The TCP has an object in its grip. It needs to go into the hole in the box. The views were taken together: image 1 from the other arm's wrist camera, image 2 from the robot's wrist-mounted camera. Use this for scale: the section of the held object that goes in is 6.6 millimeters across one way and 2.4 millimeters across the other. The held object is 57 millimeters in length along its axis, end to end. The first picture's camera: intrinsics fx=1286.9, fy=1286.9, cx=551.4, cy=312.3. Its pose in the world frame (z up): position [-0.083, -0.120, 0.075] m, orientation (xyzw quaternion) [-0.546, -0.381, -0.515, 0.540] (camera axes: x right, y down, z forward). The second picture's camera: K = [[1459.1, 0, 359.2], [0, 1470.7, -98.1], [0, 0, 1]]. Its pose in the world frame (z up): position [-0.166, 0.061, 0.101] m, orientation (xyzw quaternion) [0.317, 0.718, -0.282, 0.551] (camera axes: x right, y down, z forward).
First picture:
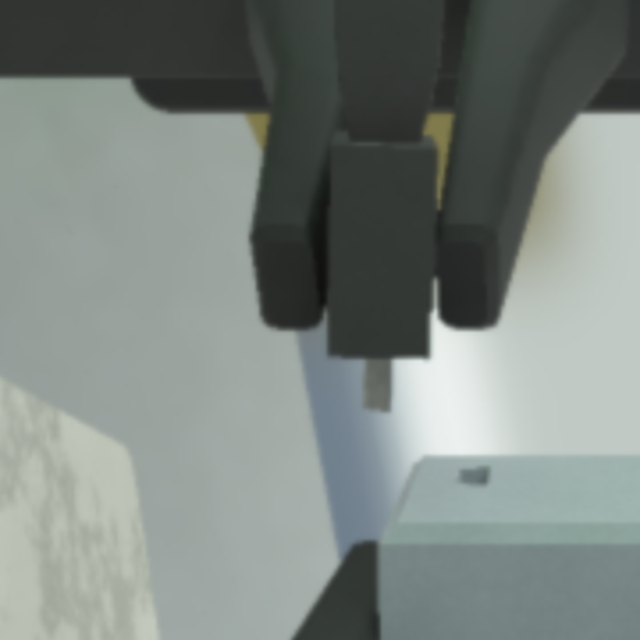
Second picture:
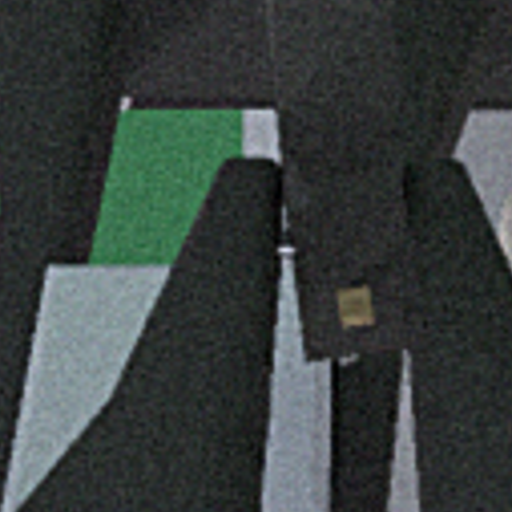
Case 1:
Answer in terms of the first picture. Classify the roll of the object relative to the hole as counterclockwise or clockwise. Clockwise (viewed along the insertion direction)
Counterclockwise
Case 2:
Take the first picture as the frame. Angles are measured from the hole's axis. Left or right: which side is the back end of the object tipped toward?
Right
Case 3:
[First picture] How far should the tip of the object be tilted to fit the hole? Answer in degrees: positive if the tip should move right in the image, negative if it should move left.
+3°
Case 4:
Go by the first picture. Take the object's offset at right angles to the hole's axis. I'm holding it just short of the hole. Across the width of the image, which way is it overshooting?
To the left.
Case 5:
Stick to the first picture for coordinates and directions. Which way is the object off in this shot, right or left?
It's off to the left.
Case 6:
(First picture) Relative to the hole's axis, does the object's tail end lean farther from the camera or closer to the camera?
Closer
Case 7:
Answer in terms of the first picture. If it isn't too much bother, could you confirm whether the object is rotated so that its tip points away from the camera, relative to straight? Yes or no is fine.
Yes
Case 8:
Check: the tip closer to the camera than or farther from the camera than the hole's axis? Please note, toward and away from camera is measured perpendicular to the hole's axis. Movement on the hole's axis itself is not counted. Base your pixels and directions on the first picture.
Closer
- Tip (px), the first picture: [376, 401]
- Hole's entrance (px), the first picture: [472, 475]
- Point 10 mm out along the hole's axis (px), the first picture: [472, 366]
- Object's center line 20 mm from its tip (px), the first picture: [383, 172]
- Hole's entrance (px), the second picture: [255, 411]
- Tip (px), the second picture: [349, 333]
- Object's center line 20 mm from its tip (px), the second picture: [337, 164]
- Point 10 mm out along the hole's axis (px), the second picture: [251, 345]
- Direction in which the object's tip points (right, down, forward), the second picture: [0.05, 0.81, 0.58]
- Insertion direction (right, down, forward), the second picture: [-0.01, 0.76, 0.65]
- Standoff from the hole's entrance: 7.4 mm
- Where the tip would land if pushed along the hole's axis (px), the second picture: [349, 381]
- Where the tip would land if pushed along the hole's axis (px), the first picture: [378, 484]
